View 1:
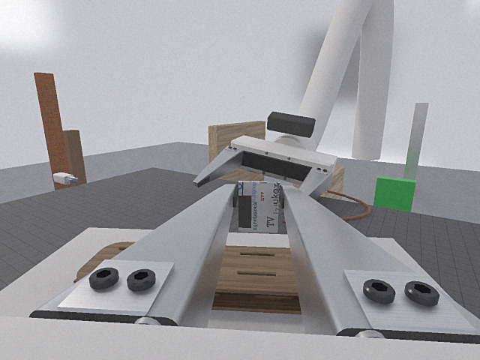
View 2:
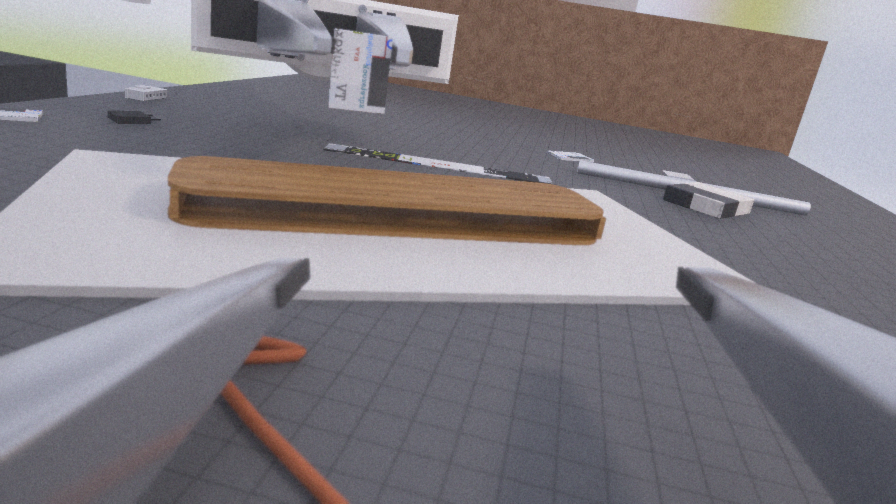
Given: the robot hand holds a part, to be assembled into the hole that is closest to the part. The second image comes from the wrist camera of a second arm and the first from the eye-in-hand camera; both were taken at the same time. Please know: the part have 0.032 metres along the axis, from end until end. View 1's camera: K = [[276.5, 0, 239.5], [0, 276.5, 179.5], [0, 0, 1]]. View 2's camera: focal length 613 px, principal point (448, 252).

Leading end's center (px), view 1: (257, 231)
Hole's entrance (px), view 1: (256, 273)
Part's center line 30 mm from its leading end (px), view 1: (258, 184)
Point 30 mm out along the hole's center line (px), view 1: (257, 230)
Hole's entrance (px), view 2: (350, 176)
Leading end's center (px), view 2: (356, 110)
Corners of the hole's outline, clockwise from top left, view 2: (322, 173), (376, 177), (377, 179), (322, 175)
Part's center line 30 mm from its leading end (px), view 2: (363, 38)
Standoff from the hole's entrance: 29.5 mm
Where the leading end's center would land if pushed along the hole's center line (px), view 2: (350, 176)
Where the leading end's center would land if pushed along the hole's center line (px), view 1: (256, 273)
